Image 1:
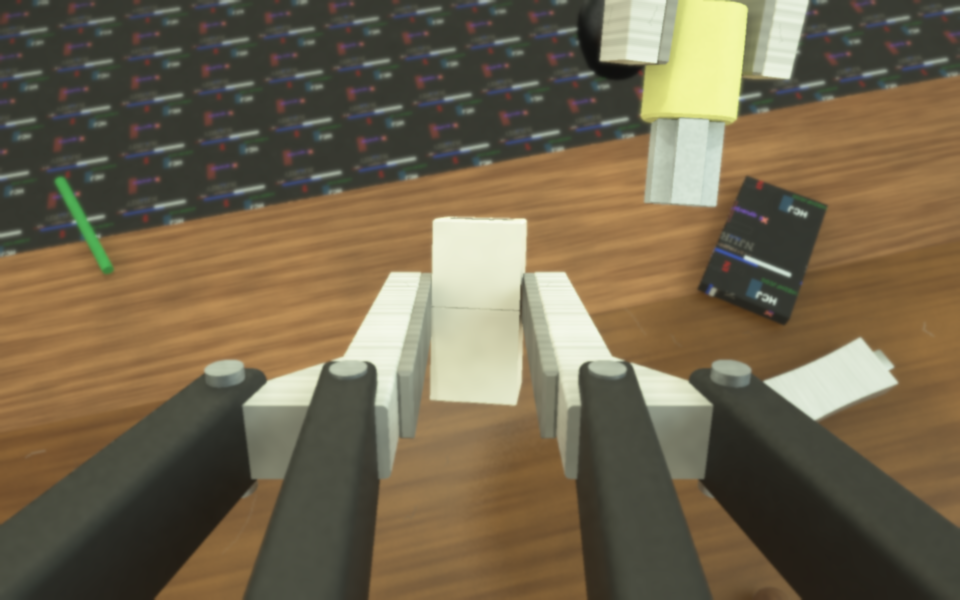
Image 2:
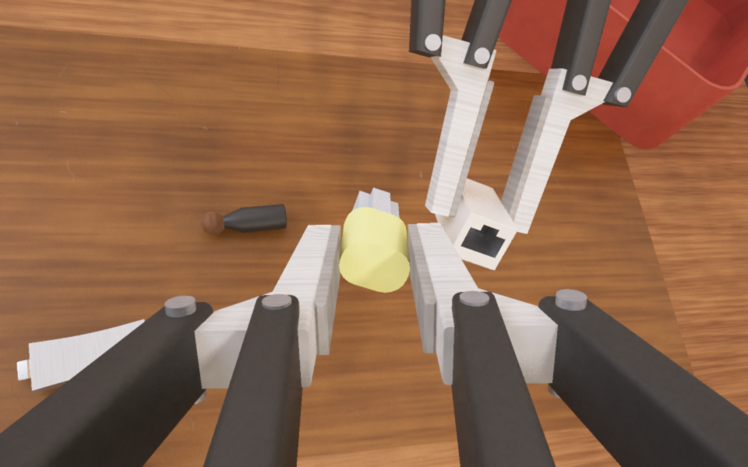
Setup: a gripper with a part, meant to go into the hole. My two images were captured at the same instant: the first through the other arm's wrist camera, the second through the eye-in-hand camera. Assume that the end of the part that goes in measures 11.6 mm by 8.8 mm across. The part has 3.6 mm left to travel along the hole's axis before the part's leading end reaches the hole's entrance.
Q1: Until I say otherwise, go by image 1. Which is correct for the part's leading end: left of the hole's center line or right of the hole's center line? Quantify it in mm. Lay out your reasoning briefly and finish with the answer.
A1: Tip at (678, 205), hole at (482, 219)
Gap along the axis ≈ 3.6 mm
Pushed straight in, it lands at (677, 224)
Its miss has a component of 195.4 px right
Scale that way ≈ 5.39 px/mm
Offset = 195.4 / 5.39 = 36.3 mm
So: right, 36.3 mm
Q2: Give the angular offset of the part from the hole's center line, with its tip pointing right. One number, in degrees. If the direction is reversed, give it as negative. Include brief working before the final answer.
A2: Tip at (678, 205)
30 mm back along its center line: (695, 35)
If it were straight, that would be at (689, 35)
The difference has a component of 6.7 px right
At about 5.81 px/mm, that's 6.7 / 5.81 = 1.2 mm
Its tail end leans asin(1.2 / 30) = 2° that way, so its tip points left
So: -2
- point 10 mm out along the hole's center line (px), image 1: (483, 166)
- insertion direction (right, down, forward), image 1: [-0.02, 0.99, 0.13]
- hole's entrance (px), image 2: (483, 242)
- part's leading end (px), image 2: (375, 206)
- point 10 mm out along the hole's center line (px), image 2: (490, 259)
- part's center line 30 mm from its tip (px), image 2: (374, 258)
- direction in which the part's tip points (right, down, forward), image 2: [0.01, -0.43, 0.90]
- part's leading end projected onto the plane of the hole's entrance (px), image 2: (374, 201)
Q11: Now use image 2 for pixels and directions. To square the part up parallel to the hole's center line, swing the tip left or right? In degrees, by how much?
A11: left, 2 degrees
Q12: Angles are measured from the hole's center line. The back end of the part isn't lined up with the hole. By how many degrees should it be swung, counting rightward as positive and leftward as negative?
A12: +2°
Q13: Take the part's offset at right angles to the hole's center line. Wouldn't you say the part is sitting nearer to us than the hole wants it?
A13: Yes
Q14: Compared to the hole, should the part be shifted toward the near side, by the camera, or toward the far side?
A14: Toward the far side, 23.5 mm.
